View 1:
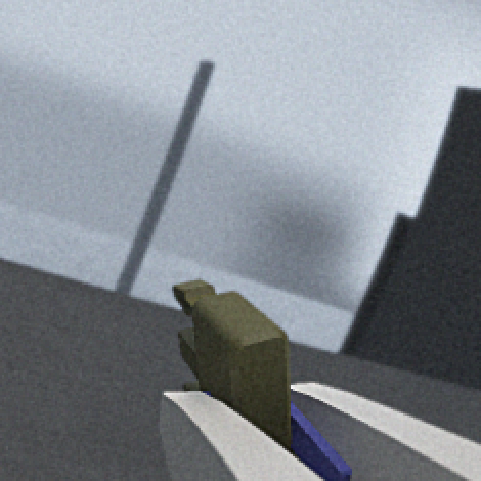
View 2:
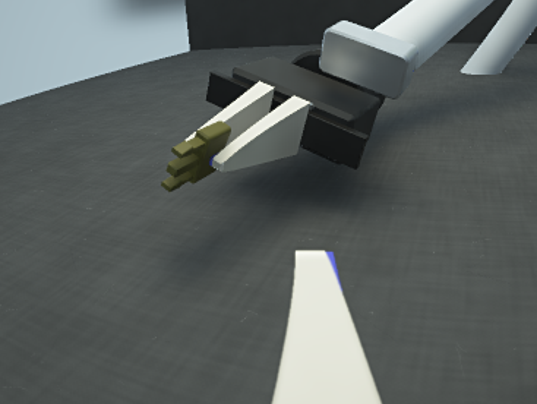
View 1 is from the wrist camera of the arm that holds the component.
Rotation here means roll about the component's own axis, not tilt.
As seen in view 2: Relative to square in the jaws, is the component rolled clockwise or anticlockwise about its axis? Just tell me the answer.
Clockwise
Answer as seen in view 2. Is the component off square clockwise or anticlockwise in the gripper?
Clockwise
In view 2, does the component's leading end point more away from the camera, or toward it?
Toward
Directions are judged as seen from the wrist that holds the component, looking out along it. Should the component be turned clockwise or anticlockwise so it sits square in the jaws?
Clockwise
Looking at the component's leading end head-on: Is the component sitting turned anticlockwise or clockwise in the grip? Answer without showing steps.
Clockwise
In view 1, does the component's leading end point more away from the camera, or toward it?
Away
